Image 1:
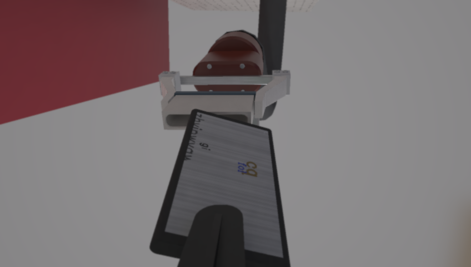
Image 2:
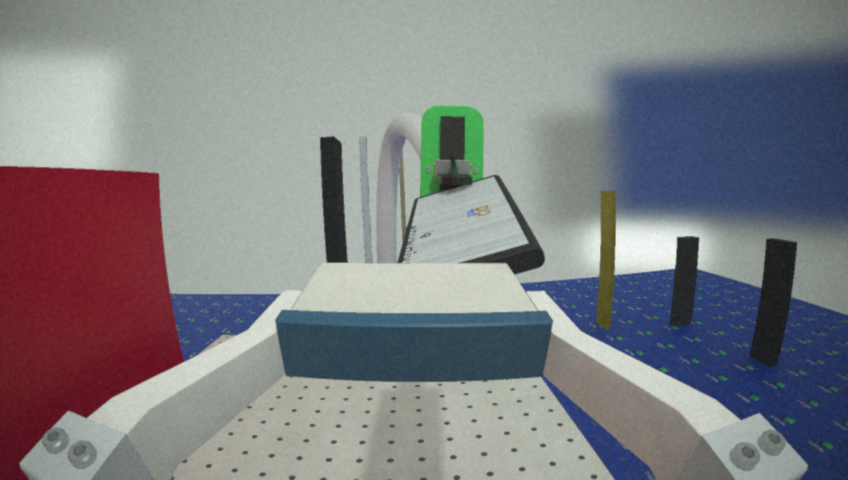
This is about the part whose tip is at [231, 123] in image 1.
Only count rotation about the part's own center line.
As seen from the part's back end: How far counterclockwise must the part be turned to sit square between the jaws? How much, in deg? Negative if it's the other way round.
18.7
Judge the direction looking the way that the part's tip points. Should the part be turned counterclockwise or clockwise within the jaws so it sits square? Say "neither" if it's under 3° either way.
Counterclockwise
